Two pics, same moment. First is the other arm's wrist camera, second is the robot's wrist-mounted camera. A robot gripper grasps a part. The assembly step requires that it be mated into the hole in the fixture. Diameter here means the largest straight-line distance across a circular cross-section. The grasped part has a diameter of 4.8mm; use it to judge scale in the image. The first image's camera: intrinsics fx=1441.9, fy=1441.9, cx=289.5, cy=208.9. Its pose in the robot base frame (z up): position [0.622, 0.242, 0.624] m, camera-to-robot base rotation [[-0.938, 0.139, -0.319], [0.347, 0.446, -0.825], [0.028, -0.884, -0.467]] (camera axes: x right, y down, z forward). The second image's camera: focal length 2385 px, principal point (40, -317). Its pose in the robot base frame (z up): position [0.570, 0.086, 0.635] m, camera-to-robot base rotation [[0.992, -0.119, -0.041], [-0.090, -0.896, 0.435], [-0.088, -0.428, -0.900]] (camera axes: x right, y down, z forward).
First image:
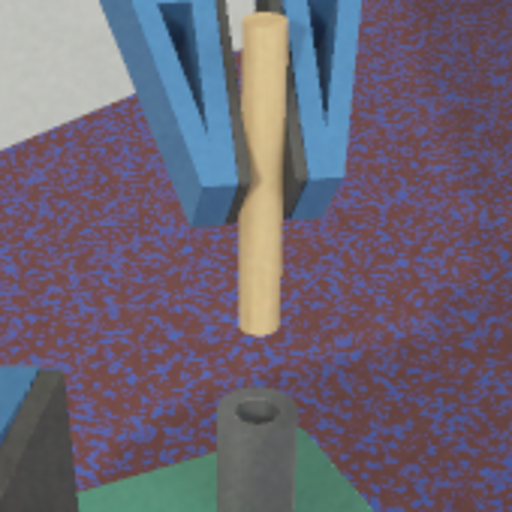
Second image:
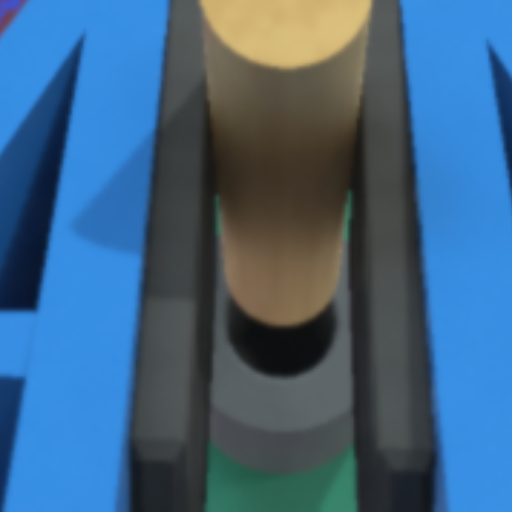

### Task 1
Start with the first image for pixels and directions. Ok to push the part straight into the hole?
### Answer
Yes. It's lined up and straight, so push it straight in.
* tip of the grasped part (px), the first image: (259, 324)
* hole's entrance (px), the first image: (257, 410)
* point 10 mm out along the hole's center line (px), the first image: (258, 341)
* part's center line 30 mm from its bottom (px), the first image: (263, 90)
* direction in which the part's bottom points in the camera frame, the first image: [-0.03, 0.88, 0.47]
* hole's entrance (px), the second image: (280, 321)
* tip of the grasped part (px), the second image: (281, 266)
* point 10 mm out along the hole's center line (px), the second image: (281, 278)
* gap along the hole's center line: 12.4 mm
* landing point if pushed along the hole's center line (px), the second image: (281, 322)
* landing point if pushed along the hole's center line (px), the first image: (257, 410)
